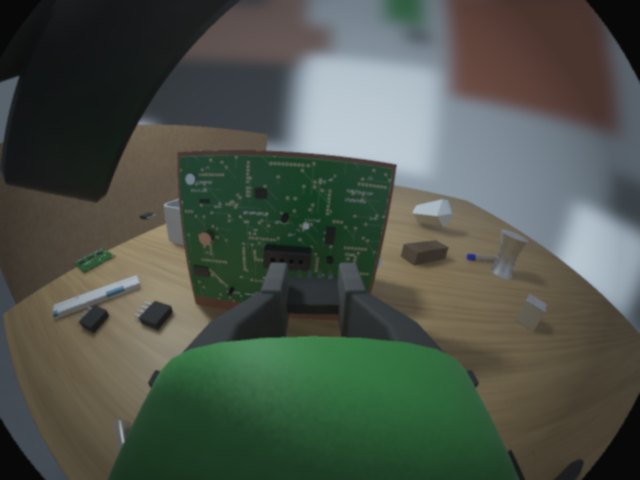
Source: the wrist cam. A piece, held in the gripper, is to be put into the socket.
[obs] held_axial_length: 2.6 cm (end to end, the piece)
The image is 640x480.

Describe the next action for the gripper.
Swing the piece's tail end 7° toward the viewer, pivoting on its leading end. Twist it 5° clockwise, as seen from its tail end. Shift the piece 15.0 mm to the left and 2.0 mm away from the viewer. Then slide it straight in.
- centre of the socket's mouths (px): (286, 261)
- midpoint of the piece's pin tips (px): (314, 271)
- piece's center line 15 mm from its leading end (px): (313, 292)
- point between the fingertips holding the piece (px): (313, 287)
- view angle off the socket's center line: 29°
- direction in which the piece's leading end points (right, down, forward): [0.04, -0.48, 0.88]
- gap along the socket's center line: 10.7 mm
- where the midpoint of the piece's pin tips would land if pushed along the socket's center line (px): (314, 261)
